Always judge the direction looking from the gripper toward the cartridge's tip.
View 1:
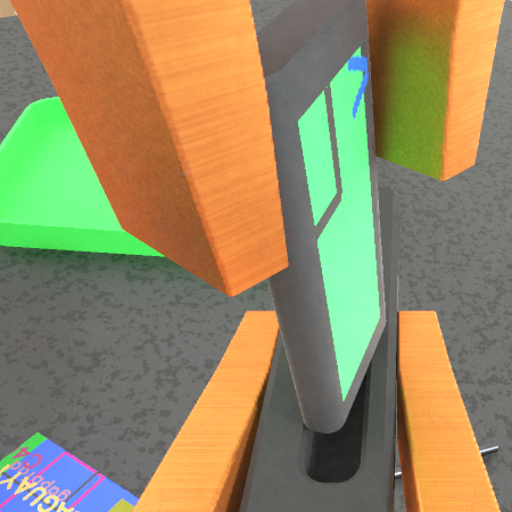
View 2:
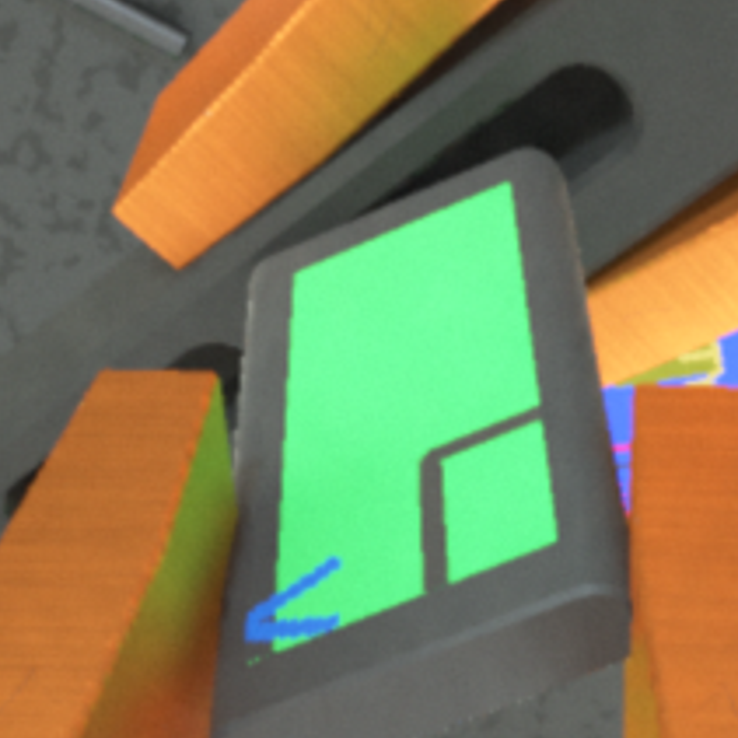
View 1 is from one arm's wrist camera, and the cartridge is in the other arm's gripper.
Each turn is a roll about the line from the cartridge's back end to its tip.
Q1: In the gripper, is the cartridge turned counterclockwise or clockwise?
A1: counterclockwise
